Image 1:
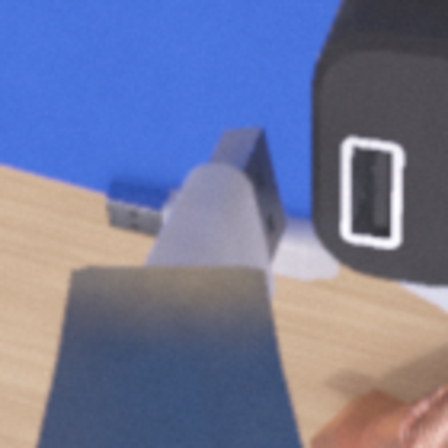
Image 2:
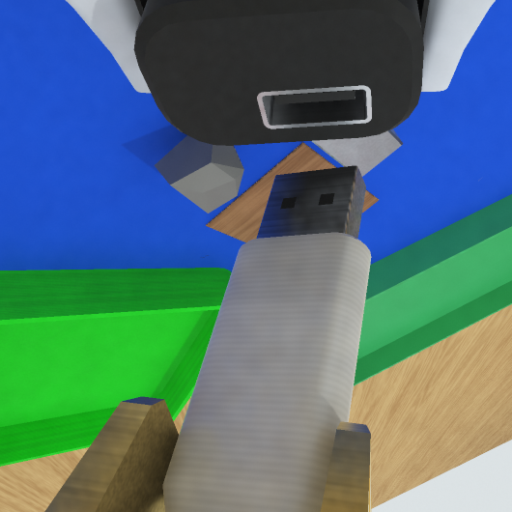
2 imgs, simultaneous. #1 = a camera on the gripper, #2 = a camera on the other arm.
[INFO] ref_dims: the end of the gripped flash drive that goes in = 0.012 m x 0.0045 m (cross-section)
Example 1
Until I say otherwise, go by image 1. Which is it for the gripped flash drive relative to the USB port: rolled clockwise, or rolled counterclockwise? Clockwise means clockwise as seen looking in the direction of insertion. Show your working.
Across its tip, its midline runs from (235, 179) to (276, 175)
Matched to the USB port, that would run from (234, 175) to (276, 180)
So it's rolled about 14° counterclockwise
So: Counterclockwise
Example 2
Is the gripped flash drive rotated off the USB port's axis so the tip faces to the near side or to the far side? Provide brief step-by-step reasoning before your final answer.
Tip at (255, 177)
10 mm back along its center line: (235, 225)
If it were straight, that would be at (230, 237)
The difference has a component of 11.8 px to the near side
At about 7.36 px/mm, that's 11.8 / 7.36 = 1.6 mm
Its back end leans asin(1.6 / 10) = 9° that way, so its tip points to the far side
So: Far side
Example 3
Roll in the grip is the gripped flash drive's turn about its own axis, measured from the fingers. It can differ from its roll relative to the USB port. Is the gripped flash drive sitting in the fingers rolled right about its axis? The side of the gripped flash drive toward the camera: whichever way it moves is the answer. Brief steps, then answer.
Across its tip, its midline runs from (235, 179) to (276, 175)
Square in the fingers, that would run from (234, 175) to (276, 180)
So it's rolled about 14° left
So: No
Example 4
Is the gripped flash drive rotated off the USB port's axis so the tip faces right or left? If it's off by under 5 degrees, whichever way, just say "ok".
ok
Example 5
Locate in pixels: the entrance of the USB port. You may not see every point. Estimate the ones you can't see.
(371, 193)
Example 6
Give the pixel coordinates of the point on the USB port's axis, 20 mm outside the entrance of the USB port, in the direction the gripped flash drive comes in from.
(328, 318)
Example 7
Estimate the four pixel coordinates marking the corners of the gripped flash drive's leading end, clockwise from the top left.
(222, 129), (264, 124), (288, 225), (247, 228)
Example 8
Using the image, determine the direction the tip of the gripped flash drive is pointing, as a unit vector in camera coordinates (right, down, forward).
[0.24, -0.47, 0.85]
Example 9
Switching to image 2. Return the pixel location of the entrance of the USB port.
(315, 107)
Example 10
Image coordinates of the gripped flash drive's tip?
(320, 180)
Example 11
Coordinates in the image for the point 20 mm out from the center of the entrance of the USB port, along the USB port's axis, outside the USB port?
(311, 247)
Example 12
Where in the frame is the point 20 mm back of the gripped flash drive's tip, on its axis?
(291, 308)
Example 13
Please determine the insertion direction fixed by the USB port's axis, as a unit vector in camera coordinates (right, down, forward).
[-0.01, -0.81, 0.58]
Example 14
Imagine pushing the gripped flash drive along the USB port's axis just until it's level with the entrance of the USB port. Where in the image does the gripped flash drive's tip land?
(320, 174)
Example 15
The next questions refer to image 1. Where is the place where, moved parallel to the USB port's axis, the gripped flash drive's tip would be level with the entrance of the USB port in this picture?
(258, 171)
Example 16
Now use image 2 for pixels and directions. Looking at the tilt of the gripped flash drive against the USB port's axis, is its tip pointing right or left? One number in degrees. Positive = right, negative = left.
9
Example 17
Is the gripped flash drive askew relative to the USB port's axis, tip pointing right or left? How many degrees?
9 degrees right
